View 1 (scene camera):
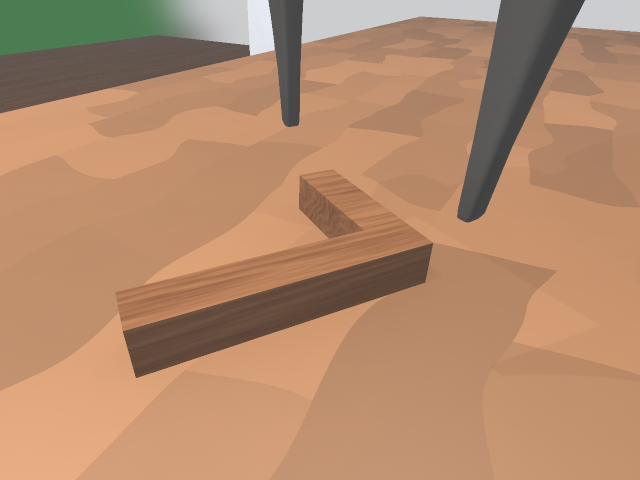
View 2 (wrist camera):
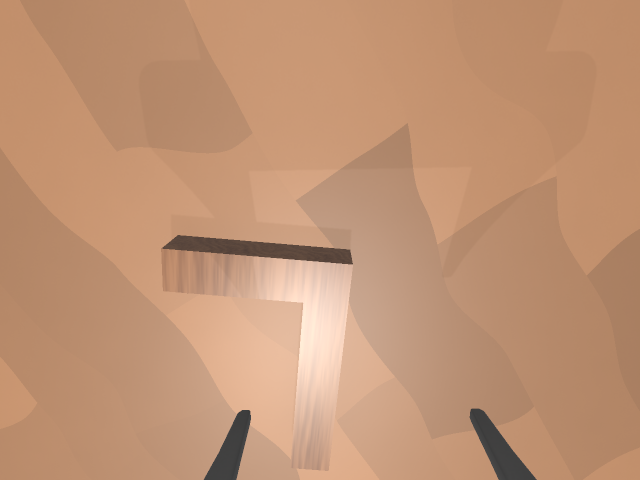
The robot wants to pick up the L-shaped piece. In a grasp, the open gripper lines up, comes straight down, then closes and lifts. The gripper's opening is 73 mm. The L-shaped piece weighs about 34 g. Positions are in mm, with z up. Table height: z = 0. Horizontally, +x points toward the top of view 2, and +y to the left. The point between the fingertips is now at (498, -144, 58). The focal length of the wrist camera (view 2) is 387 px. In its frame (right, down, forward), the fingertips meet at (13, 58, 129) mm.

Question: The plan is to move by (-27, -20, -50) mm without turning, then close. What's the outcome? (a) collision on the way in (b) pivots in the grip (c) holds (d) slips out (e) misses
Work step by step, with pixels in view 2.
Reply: Open fingertips: (314, 385) and (467, 384)
Their height above the table: 8 mm
Way in: a finger hits the L-shaped piece at (311, 397).
Answer: a
